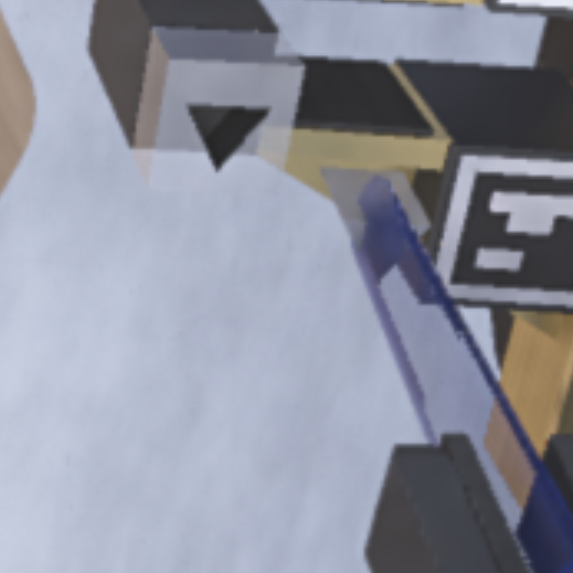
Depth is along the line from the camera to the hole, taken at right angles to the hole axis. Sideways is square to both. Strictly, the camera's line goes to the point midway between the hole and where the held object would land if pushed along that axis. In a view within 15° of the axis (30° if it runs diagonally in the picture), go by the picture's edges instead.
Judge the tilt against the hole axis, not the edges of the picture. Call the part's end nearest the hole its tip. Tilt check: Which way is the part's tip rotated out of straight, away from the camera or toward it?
The tip is rotated 4° away from the camera.

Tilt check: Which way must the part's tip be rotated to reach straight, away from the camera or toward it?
The tip must be rotated 4° toward the camera.

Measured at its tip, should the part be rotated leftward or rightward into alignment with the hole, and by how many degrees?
Leftward, 4°

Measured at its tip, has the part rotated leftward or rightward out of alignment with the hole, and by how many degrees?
Rightward, 4°

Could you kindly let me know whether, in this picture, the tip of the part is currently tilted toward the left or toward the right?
The tip is tilted toward the right.

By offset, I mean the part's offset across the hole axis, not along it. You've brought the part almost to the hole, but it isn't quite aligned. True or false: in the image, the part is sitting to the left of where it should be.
False
